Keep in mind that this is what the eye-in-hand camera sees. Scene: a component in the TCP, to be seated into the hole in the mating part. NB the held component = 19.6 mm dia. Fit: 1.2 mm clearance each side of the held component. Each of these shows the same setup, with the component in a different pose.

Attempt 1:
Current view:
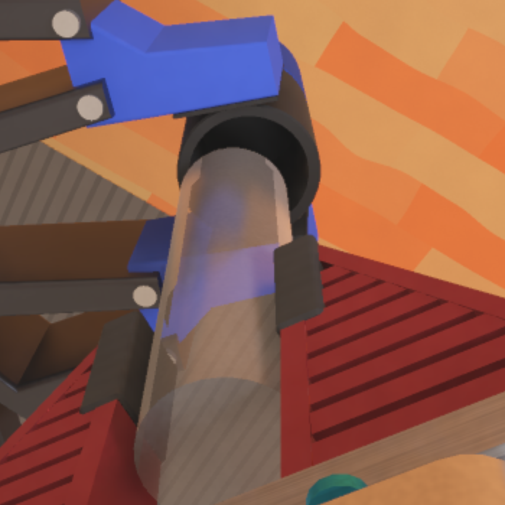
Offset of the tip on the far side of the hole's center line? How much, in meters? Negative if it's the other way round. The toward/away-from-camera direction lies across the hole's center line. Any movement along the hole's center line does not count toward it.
0.0040
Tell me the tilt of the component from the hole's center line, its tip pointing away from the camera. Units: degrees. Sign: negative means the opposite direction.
0
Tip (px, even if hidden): (233, 196)
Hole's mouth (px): (248, 173)

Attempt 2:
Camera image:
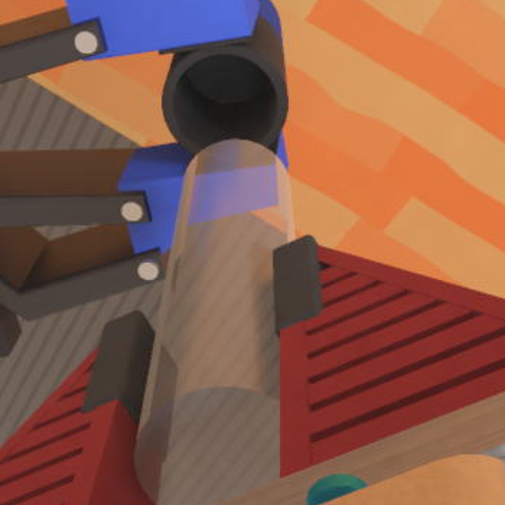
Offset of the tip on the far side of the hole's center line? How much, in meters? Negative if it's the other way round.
0.0059
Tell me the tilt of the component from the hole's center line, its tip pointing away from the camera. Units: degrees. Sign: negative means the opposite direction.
0
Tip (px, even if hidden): (236, 187)
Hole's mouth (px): (225, 105)

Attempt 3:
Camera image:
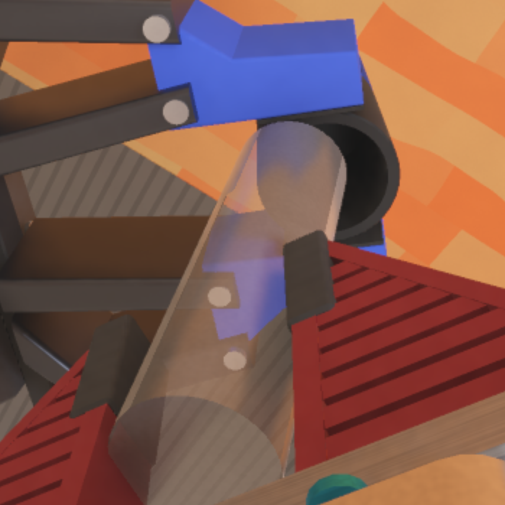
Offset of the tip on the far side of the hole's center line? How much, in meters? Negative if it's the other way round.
-0.0042
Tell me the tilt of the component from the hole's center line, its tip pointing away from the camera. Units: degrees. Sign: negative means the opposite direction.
-2
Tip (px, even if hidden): (292, 169)
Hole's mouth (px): (328, 179)

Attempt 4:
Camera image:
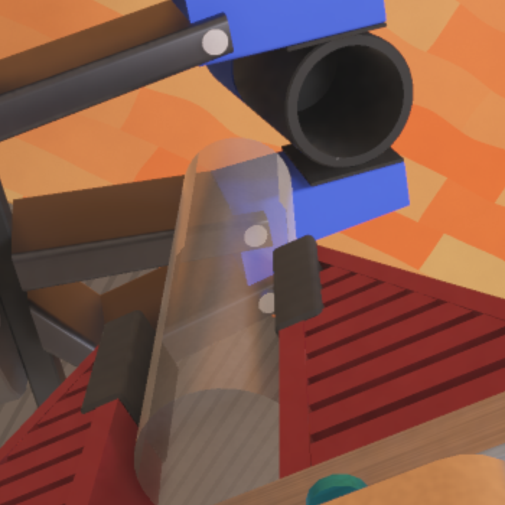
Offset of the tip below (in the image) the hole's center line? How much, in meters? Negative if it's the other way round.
0.0127
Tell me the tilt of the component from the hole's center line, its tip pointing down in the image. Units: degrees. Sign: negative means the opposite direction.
-4
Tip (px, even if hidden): (237, 185)
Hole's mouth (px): (351, 102)

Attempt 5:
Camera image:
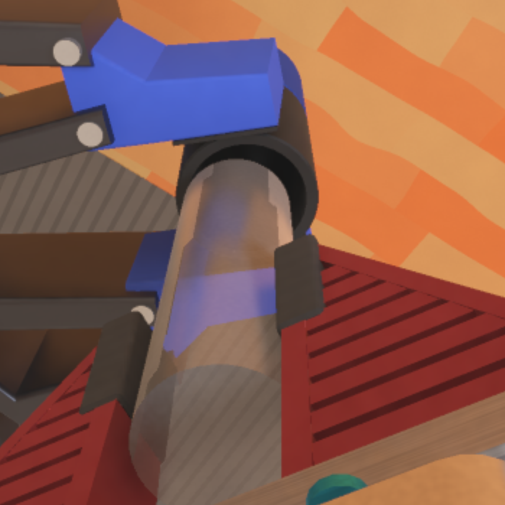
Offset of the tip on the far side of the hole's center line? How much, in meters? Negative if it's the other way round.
0.0014
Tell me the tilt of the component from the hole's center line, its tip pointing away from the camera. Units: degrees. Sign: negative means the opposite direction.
6
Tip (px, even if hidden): (236, 208)
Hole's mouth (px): (247, 199)
